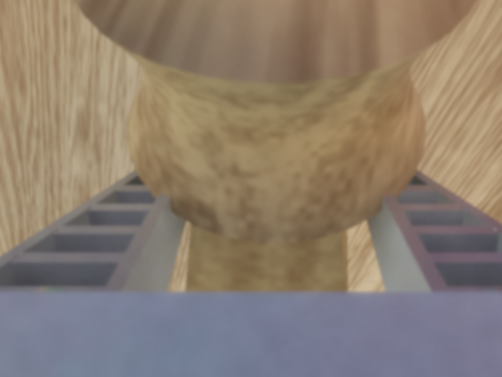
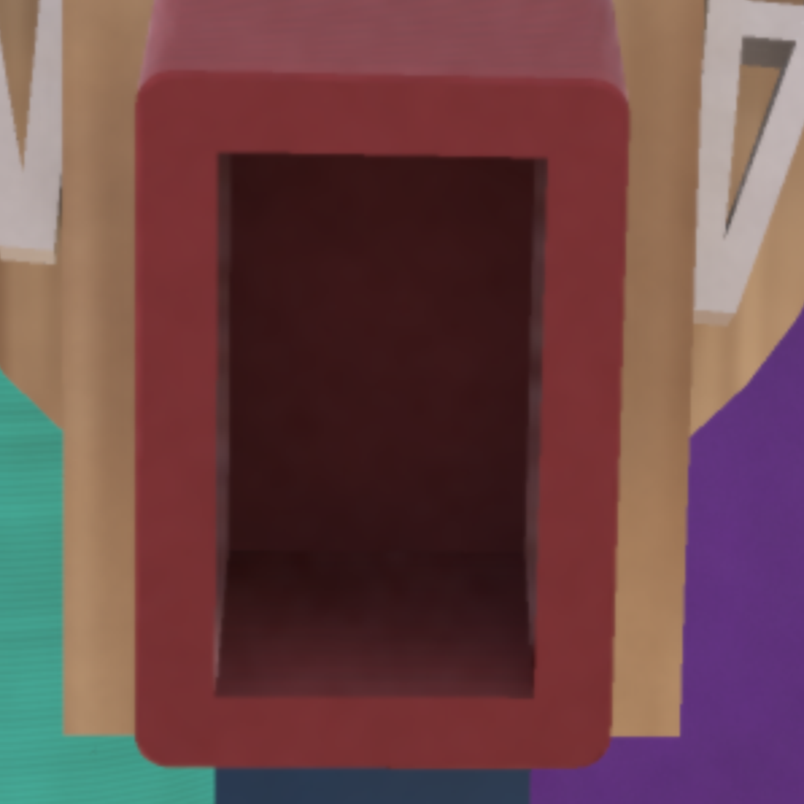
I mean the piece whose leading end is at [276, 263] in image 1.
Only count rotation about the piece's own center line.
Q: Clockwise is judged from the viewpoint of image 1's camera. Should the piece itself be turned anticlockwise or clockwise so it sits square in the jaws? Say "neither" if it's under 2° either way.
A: Anticlockwise
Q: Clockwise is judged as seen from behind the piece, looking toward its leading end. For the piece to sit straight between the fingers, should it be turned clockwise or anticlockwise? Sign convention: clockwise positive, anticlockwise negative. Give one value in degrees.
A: -4.6
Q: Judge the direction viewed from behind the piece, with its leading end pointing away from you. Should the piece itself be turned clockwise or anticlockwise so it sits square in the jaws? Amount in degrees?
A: 4.6° anticlockwise
